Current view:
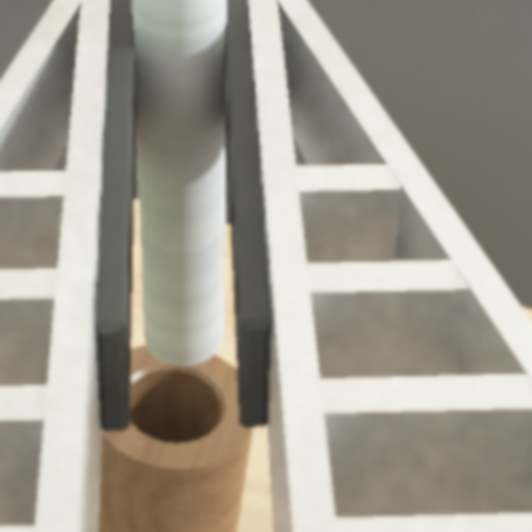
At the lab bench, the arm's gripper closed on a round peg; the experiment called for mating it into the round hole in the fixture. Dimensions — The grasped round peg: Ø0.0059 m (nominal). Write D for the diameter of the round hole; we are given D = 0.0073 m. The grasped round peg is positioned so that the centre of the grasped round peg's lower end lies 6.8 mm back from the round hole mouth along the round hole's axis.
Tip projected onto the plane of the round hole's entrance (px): (174, 403)
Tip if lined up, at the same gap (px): (182, 332)
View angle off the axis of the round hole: 45.9°
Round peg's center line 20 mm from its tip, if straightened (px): (213, 103)
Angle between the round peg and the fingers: 90.0°
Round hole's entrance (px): (173, 402)
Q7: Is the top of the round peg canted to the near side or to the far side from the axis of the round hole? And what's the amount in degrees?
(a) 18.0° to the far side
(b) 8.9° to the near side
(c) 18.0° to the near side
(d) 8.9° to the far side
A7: b
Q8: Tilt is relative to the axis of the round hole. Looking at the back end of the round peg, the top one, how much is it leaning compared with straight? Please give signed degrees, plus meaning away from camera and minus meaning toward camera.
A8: -8.9°
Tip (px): (183, 332)
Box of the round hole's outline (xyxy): [124, 366, 221, 440]
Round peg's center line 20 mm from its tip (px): (180, 130)
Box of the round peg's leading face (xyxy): [143, 300, 223, 366]
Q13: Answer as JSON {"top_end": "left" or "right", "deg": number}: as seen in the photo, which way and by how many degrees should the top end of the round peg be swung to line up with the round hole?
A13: {"top_end": "right", "deg": 5.5}
